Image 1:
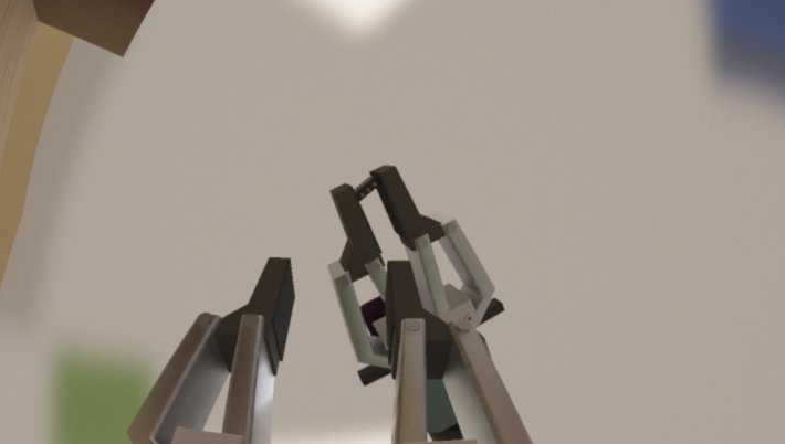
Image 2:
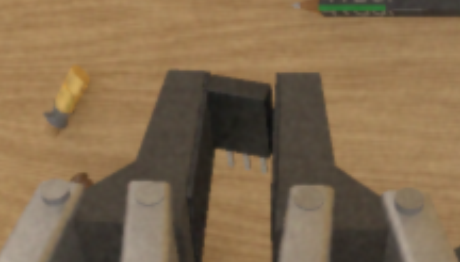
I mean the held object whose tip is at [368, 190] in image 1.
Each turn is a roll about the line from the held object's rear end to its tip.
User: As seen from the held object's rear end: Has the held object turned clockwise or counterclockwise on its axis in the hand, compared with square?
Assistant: Clockwise
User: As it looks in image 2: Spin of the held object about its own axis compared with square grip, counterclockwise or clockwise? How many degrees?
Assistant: 15.7° clockwise
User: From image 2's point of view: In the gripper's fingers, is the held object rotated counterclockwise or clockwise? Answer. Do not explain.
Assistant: Clockwise
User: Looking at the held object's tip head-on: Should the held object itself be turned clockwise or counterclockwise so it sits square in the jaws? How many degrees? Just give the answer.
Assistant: 15.7° clockwise
